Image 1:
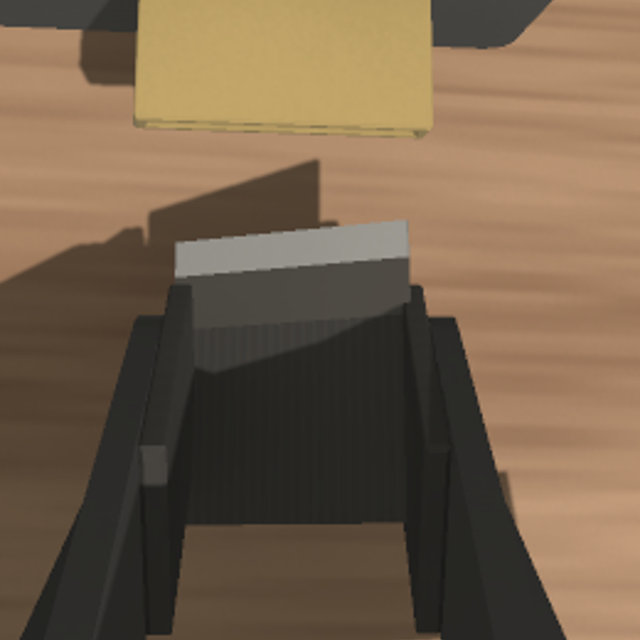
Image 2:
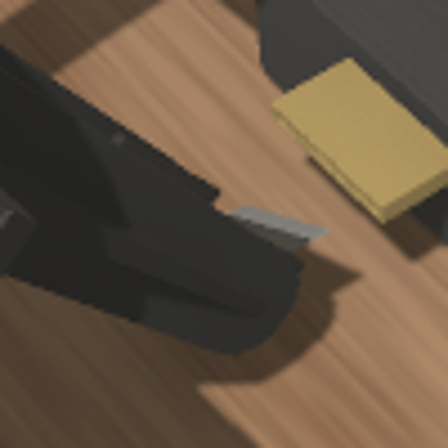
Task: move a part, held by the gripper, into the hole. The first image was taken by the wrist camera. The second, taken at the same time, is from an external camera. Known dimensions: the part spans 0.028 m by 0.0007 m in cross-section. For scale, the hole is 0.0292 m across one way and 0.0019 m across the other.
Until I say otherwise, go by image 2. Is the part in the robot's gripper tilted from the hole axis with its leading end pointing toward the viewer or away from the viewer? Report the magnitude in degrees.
2° away

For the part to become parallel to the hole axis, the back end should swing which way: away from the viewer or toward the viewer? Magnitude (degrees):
2° away

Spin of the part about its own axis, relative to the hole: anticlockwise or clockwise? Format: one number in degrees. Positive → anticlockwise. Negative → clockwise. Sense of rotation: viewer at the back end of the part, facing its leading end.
31

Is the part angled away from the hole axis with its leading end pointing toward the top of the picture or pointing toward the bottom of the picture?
Down

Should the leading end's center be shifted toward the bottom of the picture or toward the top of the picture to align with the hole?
Up

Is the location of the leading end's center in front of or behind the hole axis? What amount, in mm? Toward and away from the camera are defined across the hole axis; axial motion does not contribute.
4.5 mm behind

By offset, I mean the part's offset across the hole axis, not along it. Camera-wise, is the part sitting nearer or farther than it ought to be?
farther

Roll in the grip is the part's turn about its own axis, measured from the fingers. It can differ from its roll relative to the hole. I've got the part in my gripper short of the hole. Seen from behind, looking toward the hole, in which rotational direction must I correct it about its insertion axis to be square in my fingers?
Clockwise

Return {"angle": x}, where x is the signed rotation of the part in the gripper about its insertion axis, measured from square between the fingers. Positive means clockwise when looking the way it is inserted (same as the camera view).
{"angle": -24}

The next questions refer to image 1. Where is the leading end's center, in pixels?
(288, 232)

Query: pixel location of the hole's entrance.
(283, 129)

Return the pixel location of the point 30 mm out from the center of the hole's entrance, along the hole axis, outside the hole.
(280, 415)

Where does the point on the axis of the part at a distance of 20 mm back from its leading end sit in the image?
(288, 417)

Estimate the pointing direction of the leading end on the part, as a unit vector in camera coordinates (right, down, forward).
[-0.01, -0.95, 0.33]

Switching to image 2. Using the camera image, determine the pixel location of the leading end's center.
(286, 218)

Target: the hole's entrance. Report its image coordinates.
(325, 162)

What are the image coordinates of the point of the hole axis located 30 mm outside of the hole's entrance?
(189, 242)

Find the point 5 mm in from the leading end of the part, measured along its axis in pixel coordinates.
(264, 230)

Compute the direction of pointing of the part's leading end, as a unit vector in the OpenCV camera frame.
[0.76, -0.47, 0.44]

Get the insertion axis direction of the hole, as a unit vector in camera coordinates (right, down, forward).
[0.77, -0.50, 0.40]

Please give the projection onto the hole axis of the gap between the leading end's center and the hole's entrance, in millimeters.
10.1

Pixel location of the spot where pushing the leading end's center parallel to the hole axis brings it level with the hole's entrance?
(330, 191)

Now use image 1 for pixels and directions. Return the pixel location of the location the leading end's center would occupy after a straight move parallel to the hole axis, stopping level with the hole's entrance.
(289, 143)

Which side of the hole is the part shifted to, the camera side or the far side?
The far side, 6.7 mm.

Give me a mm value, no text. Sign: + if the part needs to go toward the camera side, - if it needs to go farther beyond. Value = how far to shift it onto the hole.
6.7
